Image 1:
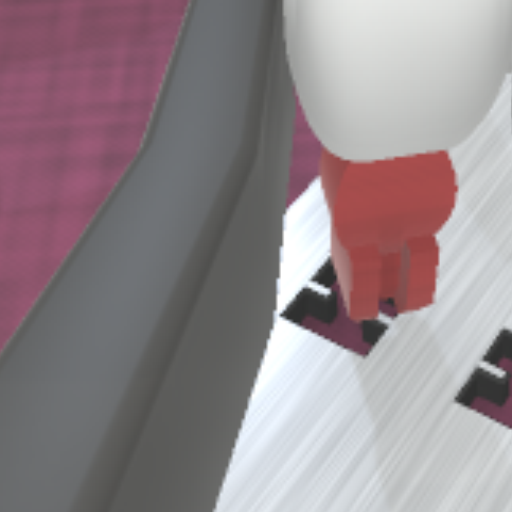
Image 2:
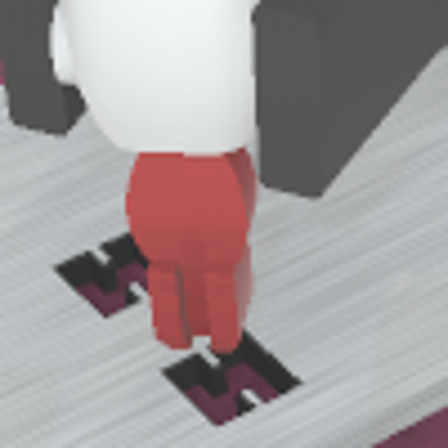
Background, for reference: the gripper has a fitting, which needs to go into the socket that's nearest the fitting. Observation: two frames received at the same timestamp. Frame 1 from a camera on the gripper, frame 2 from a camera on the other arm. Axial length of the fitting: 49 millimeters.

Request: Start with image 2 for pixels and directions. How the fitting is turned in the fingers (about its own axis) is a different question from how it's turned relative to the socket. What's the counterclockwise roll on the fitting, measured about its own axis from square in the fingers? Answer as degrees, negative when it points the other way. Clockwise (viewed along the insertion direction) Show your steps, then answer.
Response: Across its tip, its midline runs from (175,329) to (237,331)
Square in the fingers, that would run from (178,323) to (235,336)
So it's rolled about 15° counterclockwise
Final answer: 15
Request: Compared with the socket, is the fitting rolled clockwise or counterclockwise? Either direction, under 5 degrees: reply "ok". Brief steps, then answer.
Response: Across its tip, its midline runs from (175,329) to (237,331)
Matched to the socket, that would run from (180,343) to (232,317)
So it's rolled about 44° clockwise
Final answer: Clockwise
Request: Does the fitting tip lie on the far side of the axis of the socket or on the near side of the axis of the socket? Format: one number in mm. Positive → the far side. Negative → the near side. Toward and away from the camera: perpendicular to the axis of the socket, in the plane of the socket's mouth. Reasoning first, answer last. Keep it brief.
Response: Image 2: tip at (206,330), socket at (230,377)
Image 1: tip at (380,291), socket at (349,302)
Let g be the gap along the axis, d the offset away from image 2's camera, and s the offset to the right in image 2
s ≈ -2.2 mm
In image 2 it looks 5.1 mm out along the axis: 0.74 g + 0.67 d = 5.1
In image 1 it looks 1.0 mm out along the axis: 0.65 g - 0.69 d - 0.3 s = 1.0
Solving: g = 4.0 mm, d = 3.2 mm
Final answer: 3.2
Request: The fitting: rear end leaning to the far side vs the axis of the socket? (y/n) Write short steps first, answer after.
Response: If it were straight, the fitting would be seen about 49° from end-on
It's seen about 53° from end-on
Its rear end leans 53 - 49 = 4° to the far side, so its tip points to the near side
Final answer: Yes
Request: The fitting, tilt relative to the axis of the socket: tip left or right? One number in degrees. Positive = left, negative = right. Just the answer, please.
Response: -2
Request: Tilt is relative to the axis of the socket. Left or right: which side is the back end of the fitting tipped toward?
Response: Left
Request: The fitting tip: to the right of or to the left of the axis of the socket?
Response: Left
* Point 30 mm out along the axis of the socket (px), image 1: (340,90)
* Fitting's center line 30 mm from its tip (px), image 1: (394,79)
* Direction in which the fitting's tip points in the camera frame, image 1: [-0.06, 0.74, 0.67]
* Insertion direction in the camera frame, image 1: [0.00, 0.77, 0.64]
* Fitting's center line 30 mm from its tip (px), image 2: (179,83)
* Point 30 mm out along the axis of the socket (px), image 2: (216,146)
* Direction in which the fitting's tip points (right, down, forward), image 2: [0.06, 0.73, 0.68]
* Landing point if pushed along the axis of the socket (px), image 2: (208,358)
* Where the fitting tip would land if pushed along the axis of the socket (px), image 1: (380,315)
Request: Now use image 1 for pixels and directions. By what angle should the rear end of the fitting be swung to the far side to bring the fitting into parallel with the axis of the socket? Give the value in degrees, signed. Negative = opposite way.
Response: 3
